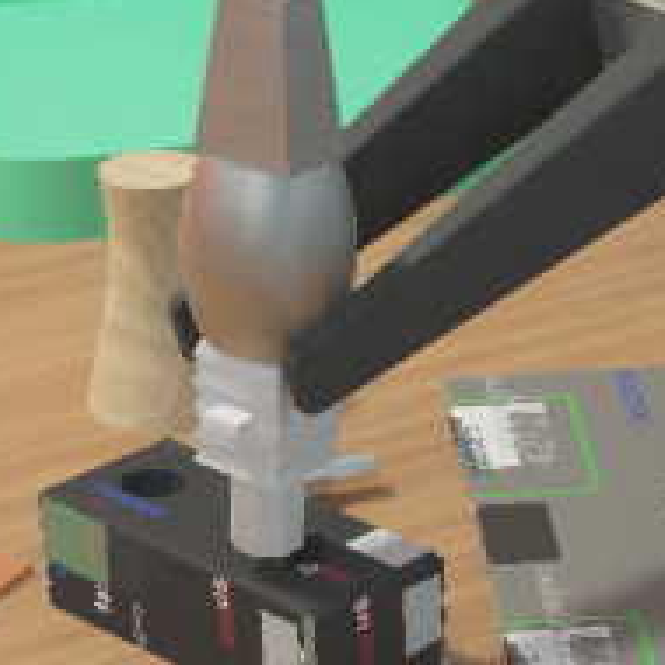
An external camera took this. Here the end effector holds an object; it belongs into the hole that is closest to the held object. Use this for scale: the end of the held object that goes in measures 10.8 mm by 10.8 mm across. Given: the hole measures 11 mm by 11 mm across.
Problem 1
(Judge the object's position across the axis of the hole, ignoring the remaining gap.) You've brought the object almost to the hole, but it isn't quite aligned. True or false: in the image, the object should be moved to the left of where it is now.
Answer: False
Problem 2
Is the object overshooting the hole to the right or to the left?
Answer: left
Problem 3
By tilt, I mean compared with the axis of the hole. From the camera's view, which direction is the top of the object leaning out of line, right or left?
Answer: Right
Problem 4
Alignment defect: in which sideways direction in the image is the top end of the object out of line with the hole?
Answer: Right
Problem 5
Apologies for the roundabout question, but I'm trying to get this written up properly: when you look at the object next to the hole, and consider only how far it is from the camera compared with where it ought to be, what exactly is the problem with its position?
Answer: It's too close to the camera
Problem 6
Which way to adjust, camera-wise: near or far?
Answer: Far.
